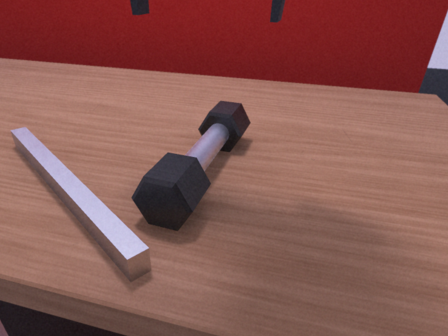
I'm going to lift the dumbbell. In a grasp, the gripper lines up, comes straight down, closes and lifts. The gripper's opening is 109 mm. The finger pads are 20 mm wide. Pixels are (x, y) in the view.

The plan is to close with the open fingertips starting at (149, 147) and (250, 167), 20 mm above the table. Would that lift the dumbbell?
Yes.
